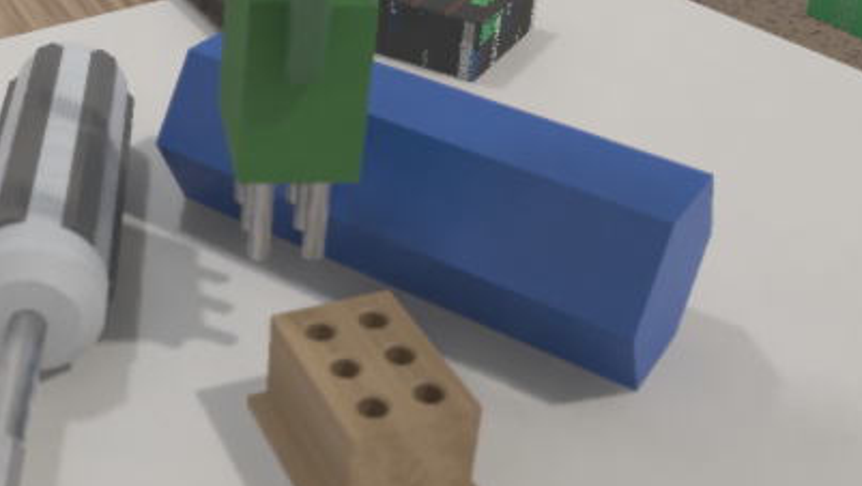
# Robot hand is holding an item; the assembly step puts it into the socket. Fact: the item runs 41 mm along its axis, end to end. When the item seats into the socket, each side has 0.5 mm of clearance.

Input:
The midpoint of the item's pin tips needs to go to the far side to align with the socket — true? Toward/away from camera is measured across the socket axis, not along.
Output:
No
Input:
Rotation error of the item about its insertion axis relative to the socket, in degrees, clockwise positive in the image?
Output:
+15
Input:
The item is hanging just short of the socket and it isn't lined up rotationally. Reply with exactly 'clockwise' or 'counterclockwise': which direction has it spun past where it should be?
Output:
clockwise
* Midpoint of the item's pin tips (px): [277, 225]
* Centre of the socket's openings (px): [372, 359]
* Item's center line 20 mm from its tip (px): [288, 105]
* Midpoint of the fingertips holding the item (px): [288, 33]
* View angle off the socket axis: 51°
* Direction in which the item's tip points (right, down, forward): [-0.08, 0.91, 0.41]
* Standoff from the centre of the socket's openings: 2 mm
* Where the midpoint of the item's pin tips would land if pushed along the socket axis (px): [276, 237]
